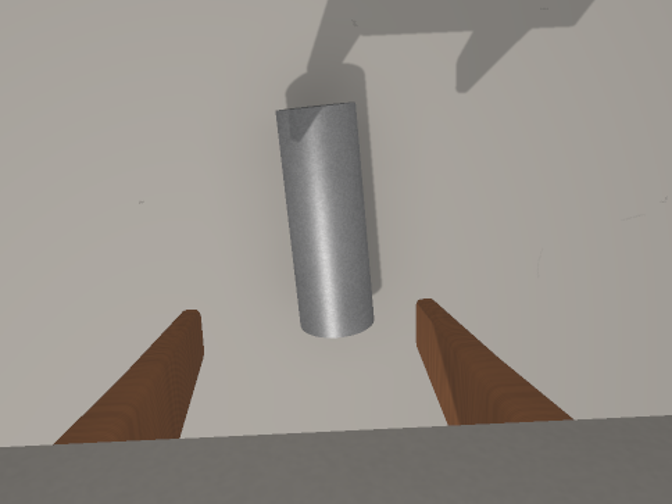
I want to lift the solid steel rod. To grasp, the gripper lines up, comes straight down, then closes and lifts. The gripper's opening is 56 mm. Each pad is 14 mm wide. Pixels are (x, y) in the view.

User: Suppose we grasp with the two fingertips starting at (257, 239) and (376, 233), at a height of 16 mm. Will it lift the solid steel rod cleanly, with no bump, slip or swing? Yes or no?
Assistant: Yes
